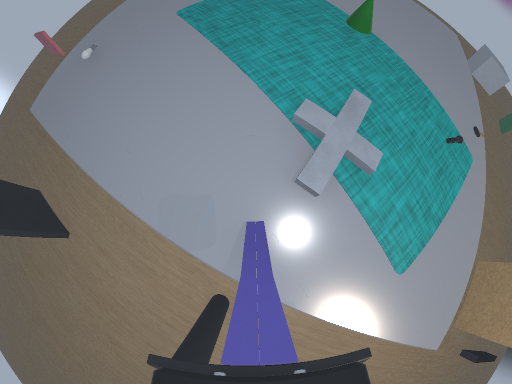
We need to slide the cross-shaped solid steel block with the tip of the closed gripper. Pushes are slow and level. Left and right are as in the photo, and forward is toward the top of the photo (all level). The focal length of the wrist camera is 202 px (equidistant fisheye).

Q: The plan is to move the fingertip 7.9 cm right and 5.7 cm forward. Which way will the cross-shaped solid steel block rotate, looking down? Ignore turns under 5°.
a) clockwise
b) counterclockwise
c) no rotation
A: b

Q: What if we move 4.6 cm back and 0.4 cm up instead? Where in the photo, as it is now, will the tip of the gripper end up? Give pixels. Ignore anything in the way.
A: [255, 280]

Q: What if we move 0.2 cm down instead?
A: [255, 225]

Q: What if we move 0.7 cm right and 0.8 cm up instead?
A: [264, 225]
